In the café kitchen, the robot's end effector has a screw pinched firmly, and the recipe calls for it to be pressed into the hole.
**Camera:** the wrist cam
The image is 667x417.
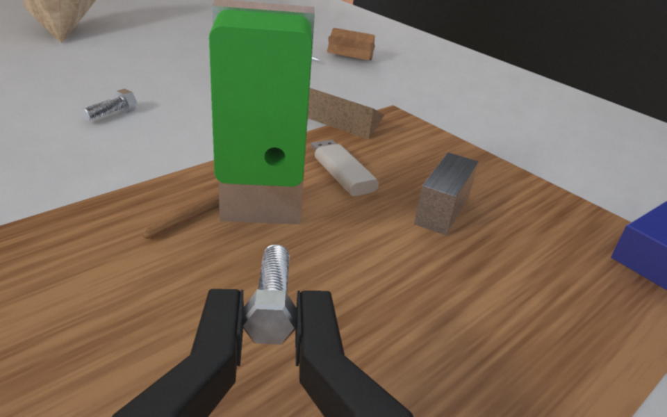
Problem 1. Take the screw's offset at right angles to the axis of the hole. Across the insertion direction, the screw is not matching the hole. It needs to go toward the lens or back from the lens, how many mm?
Back from the lens, 2.3 mm.
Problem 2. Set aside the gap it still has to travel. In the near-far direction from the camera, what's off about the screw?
It's too near the camera.
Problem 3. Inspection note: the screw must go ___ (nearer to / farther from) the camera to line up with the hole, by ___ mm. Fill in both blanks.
Farther from, 2.3 mm
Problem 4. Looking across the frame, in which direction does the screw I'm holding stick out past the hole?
To the right.
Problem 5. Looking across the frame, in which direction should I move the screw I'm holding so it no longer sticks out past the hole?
To the left.
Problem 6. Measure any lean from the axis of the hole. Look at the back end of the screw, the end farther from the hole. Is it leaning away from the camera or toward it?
Toward it
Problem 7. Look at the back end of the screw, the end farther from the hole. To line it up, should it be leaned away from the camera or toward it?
Away
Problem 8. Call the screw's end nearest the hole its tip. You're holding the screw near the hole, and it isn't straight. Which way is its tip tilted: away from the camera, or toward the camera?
away
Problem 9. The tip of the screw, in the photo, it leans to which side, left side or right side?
right
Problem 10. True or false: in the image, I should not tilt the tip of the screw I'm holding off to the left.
False
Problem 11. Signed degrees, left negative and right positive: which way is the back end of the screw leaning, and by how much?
-2°
